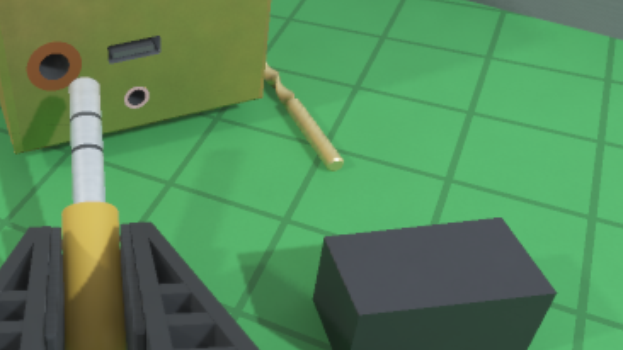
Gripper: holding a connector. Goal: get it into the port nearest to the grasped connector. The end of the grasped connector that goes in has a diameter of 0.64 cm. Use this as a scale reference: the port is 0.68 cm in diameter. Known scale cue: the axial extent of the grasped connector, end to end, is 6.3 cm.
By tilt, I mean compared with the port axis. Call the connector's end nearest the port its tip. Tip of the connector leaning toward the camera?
Yes
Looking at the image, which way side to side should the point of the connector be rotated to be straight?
Left
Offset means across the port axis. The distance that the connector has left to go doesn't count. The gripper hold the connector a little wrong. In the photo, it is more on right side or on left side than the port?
Right side
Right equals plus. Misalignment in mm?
4 mm
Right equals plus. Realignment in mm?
-4 mm
